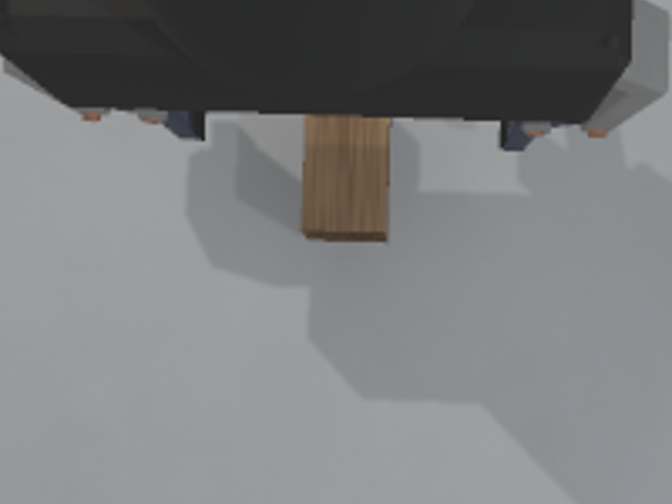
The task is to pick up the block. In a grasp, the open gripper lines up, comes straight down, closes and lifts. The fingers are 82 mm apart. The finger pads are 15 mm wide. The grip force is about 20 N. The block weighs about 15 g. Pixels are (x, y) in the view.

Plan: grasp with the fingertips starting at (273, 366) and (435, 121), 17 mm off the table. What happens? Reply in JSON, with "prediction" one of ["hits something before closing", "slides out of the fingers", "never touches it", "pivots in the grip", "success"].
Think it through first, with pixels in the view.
Way in: clear.
The fingers overlap it by 12 mm from their tips.
They meet a corner or a slope.
That's too steep for friction to hold.
Answer: {"prediction": "slides out of the fingers"}
